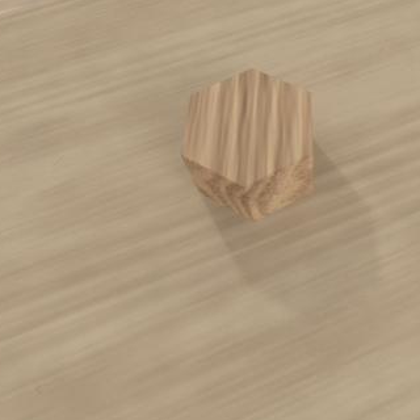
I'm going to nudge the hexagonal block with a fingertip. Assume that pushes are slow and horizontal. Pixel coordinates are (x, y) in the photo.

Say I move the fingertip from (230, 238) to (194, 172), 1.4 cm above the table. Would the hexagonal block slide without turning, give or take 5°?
No.
